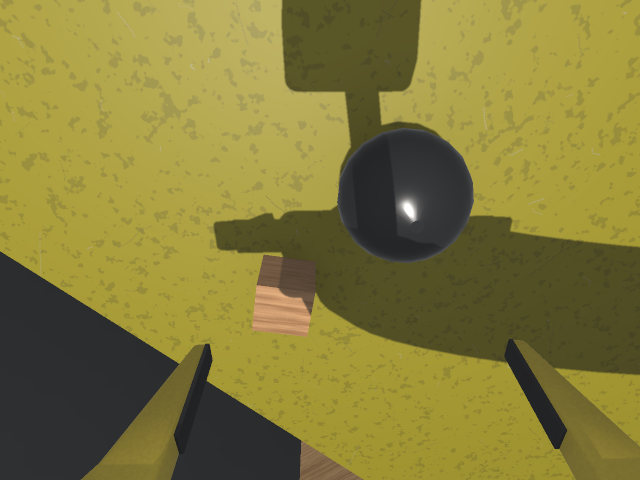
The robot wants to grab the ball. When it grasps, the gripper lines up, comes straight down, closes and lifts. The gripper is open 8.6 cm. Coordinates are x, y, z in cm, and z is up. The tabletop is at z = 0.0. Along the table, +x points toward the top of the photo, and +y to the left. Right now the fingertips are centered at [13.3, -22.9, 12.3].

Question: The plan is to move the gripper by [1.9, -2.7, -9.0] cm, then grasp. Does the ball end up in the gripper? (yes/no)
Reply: yes

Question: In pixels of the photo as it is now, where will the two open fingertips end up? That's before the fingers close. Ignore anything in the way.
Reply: [309, 180] and [495, 177]

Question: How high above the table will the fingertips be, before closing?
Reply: 3.3 cm

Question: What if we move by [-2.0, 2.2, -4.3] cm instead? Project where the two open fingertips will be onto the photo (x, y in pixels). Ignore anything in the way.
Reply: [188, 311] and [398, 308]

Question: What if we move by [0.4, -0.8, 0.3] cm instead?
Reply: [235, 349] and [541, 345]
